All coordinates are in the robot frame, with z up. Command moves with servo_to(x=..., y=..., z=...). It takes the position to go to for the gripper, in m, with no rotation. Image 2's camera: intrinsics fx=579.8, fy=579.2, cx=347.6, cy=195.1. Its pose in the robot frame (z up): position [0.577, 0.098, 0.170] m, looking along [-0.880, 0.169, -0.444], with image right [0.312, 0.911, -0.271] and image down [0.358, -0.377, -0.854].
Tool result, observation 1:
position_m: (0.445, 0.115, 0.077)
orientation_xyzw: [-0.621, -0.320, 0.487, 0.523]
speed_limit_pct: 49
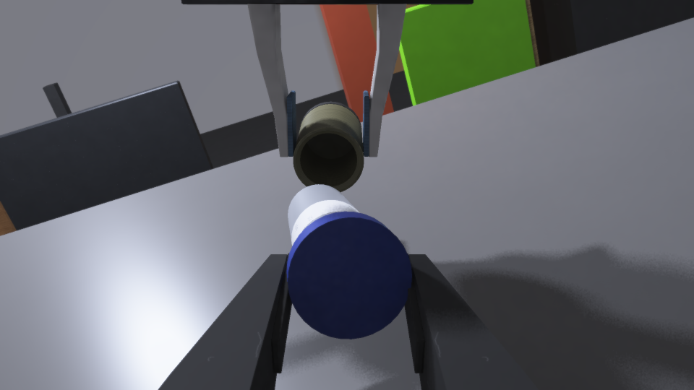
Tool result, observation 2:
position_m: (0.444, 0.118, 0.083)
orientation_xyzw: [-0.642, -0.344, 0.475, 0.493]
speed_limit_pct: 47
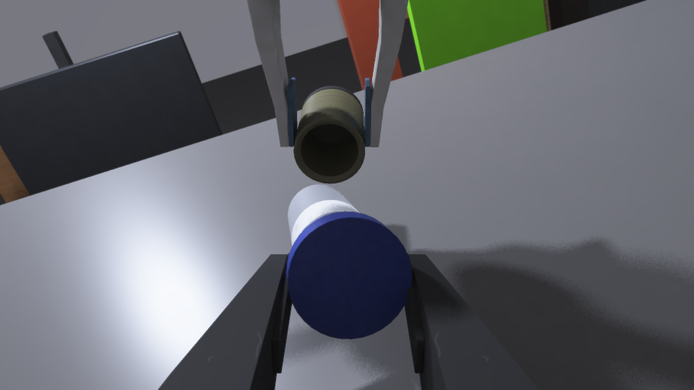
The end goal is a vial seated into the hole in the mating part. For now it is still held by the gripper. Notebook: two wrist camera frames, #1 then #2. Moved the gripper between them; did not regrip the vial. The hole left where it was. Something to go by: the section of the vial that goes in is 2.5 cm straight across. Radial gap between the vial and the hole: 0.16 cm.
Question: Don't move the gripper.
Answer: servo_to(x=0.444, y=0.118, z=0.083)
